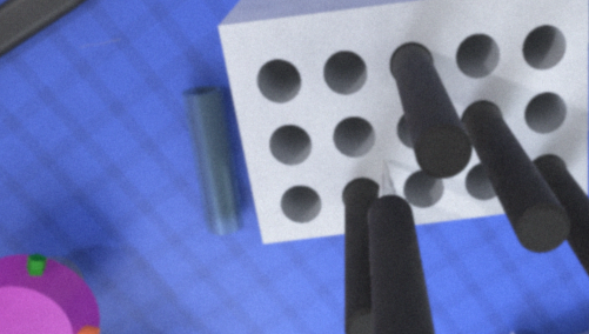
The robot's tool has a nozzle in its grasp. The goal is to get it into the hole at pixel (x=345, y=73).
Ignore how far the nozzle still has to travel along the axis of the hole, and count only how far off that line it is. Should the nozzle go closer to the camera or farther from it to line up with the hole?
Closer
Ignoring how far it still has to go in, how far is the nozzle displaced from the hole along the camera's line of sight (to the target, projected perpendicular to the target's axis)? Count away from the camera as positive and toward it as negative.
+26 mm
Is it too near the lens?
No
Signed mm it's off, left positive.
-9 mm
